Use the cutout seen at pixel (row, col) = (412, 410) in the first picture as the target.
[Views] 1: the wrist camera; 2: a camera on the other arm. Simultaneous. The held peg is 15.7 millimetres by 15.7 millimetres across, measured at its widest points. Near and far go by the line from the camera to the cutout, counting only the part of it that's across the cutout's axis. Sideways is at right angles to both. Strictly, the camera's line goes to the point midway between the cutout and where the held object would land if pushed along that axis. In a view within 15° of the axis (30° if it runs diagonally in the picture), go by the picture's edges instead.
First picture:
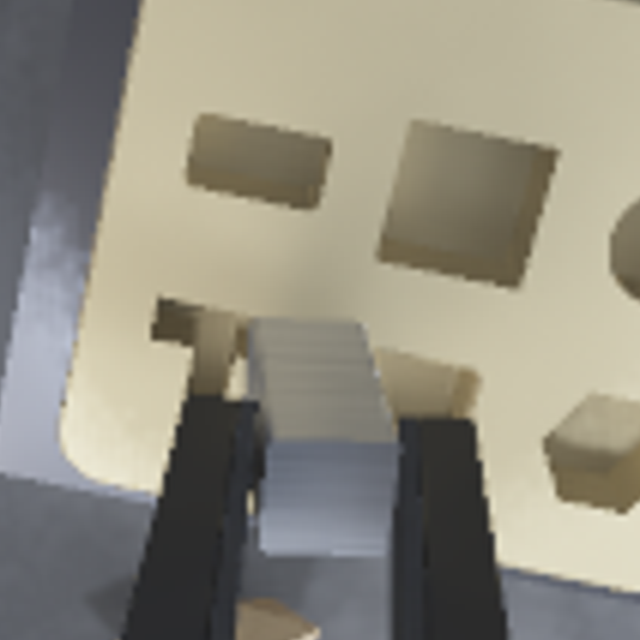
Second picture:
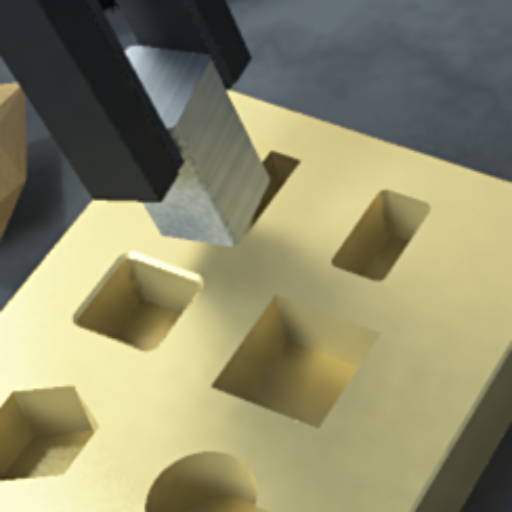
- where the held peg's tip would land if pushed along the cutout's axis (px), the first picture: (300, 347)
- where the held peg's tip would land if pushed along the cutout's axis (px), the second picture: (225, 238)
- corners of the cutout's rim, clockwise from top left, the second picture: (126, 252), (203, 280), (151, 350), (72, 320)
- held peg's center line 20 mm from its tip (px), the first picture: (318, 444)

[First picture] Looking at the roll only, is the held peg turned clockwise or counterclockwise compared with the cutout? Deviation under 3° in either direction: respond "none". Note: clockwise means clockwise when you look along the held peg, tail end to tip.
counterclockwise

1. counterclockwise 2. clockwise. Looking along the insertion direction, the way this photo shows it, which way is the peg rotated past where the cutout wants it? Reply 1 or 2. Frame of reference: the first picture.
1
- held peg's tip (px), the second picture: (215, 205)

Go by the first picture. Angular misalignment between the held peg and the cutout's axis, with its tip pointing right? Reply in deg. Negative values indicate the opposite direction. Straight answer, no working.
-2.8

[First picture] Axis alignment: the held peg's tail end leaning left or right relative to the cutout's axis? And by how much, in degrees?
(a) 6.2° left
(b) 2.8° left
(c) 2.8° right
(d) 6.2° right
c
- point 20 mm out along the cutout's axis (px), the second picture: (111, 227)

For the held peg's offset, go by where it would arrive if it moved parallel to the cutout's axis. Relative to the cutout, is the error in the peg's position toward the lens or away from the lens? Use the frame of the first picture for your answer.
Toward the lens

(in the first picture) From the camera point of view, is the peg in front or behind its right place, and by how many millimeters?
In front, 12.7 mm
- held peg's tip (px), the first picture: (302, 370)

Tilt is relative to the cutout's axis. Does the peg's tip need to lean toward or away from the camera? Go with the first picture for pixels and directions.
It needs to lean away from the camera.

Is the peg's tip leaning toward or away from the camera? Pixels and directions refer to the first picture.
It's leaning toward the camera.
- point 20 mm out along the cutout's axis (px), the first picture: (425, 471)
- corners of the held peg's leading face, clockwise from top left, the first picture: (249, 316), (365, 321), (353, 422), (240, 417)
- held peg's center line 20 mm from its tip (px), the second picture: (176, 133)
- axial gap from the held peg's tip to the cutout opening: 9.3 mm
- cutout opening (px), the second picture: (138, 300)
